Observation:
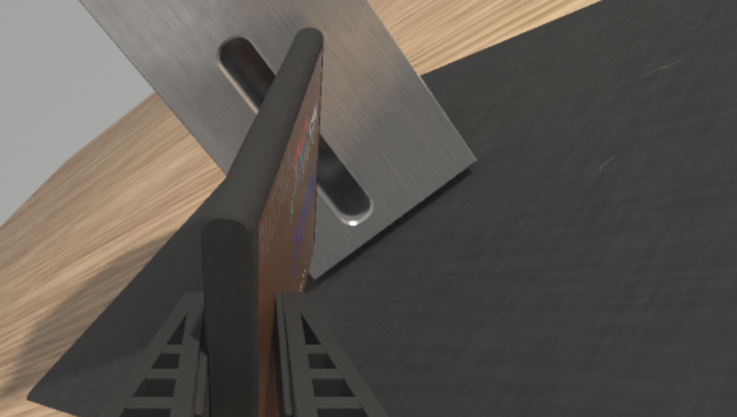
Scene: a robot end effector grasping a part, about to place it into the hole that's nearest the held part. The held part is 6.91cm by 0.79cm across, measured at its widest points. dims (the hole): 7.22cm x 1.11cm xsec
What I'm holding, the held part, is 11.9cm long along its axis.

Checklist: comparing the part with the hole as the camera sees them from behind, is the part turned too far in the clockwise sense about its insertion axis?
Yes
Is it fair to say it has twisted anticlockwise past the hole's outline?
No
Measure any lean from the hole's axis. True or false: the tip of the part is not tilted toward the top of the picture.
False
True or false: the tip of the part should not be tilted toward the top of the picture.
True
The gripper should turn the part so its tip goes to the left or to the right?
So the tip goes to the left.
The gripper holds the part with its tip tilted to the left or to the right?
The tip is tilted to the right.
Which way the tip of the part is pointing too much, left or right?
It points too much to the right.
